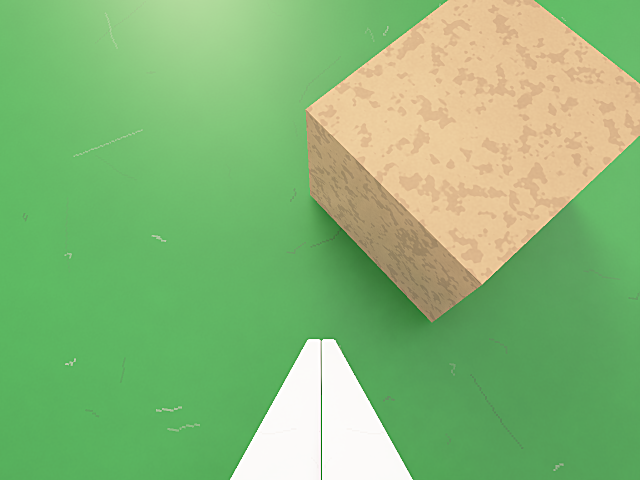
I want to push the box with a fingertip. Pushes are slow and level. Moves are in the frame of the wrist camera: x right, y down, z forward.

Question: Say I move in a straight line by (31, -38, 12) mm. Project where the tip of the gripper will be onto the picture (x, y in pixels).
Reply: (429, 206)

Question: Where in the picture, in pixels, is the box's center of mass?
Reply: (459, 158)

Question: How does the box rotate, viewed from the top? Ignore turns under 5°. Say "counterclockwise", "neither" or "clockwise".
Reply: neither
